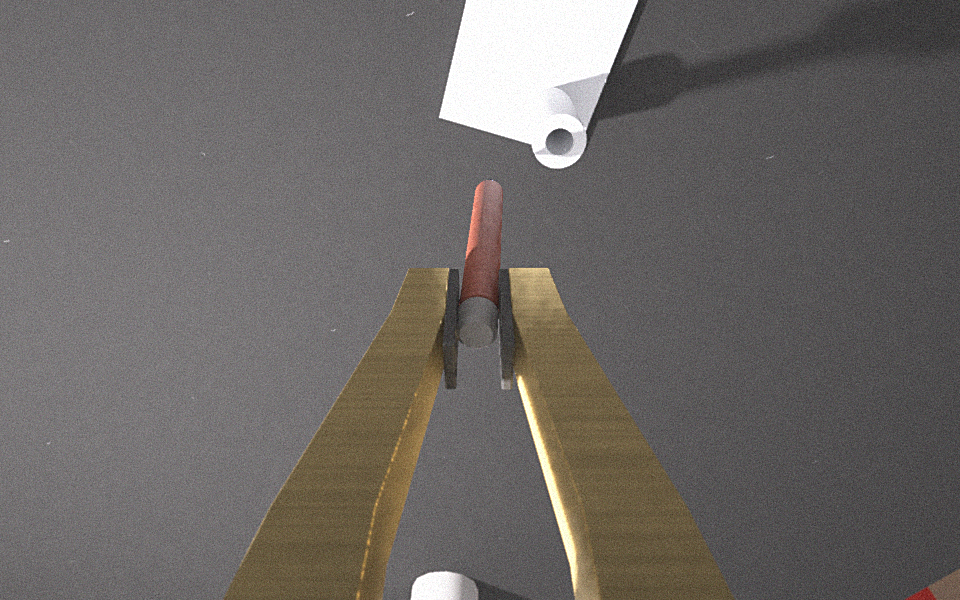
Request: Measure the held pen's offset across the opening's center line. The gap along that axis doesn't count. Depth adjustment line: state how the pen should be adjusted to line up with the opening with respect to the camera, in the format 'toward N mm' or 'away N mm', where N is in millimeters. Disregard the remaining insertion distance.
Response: toward 2.7 mm
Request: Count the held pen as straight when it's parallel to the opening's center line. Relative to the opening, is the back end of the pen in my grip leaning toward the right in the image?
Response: No
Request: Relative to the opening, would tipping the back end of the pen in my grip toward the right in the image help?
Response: Yes
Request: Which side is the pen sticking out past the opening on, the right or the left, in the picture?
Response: left
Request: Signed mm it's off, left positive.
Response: 26.8 mm
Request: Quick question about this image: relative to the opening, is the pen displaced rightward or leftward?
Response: It's displaced leftward.
